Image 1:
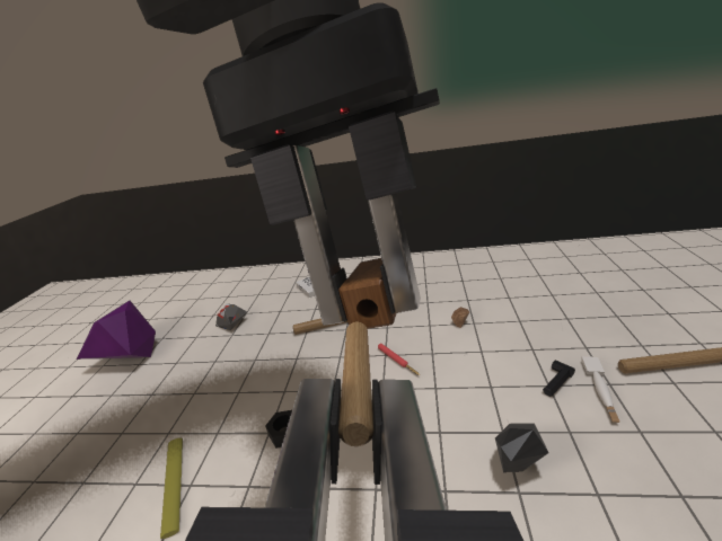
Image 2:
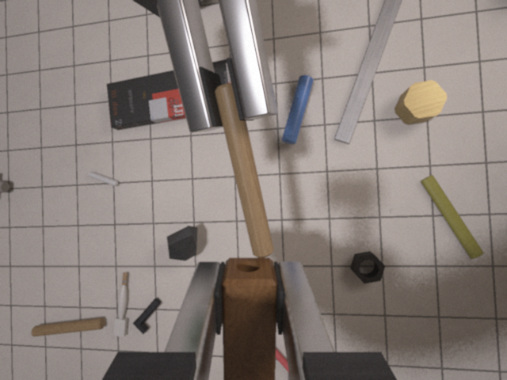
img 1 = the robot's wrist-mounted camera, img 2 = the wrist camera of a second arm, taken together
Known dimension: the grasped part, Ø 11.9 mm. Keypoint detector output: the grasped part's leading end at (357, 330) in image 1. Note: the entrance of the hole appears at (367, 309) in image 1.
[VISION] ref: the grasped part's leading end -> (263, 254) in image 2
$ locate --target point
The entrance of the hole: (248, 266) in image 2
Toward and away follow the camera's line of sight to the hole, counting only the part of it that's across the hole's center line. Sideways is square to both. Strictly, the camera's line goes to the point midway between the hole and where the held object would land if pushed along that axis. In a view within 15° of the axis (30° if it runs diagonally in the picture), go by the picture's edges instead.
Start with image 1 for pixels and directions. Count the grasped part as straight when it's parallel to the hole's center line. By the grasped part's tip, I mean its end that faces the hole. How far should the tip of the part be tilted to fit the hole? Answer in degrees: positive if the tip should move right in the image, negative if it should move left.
+10°

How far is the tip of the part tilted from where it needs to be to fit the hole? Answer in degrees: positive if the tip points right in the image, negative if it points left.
-10°

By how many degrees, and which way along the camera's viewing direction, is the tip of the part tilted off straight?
8° away from the camera

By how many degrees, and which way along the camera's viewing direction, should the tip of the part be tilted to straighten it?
8° toward the camera

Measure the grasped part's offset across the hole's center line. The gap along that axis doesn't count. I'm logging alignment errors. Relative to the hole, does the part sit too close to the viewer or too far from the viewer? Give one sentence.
It sits too far from the viewer.
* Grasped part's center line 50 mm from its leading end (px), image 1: (356, 375)
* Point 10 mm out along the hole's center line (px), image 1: (363, 316)
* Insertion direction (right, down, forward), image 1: [0.22, -0.28, 0.94]
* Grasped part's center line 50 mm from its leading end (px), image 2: (243, 165)
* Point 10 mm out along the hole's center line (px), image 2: (248, 247)
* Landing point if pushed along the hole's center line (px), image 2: (263, 257)
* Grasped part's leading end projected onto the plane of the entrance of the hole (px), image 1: (357, 329)
